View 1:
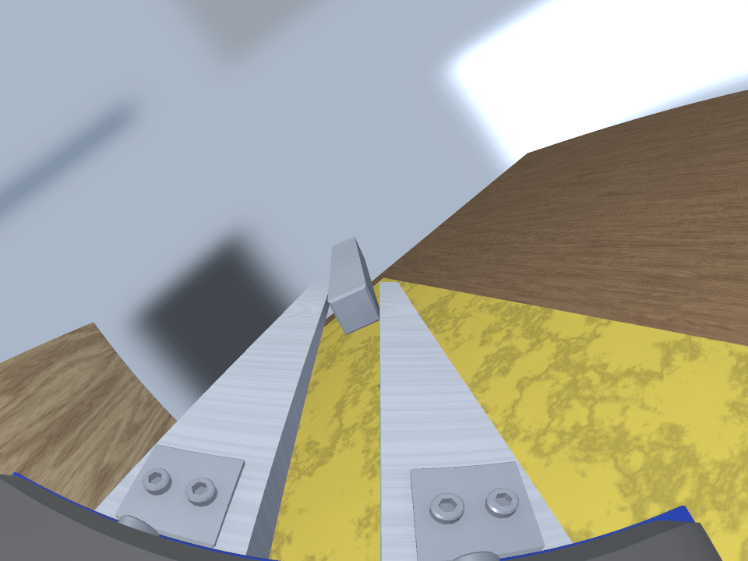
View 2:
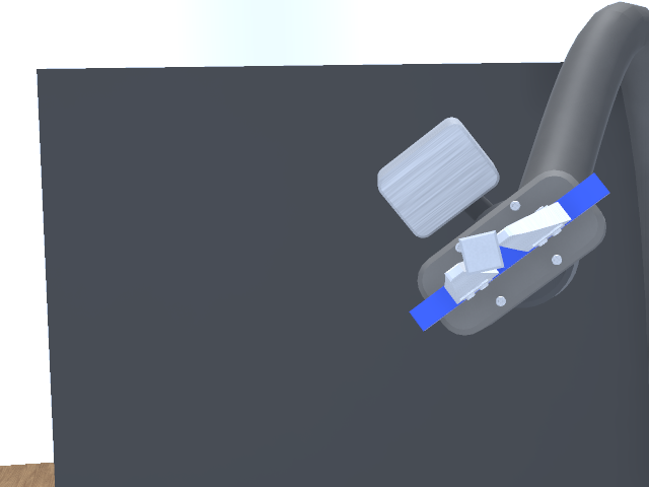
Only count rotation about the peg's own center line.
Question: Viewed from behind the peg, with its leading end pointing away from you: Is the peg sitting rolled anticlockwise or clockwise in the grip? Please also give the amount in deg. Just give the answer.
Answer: 24 deg anticlockwise
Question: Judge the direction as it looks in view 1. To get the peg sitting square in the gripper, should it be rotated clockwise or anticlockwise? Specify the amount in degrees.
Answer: 24 deg clockwise
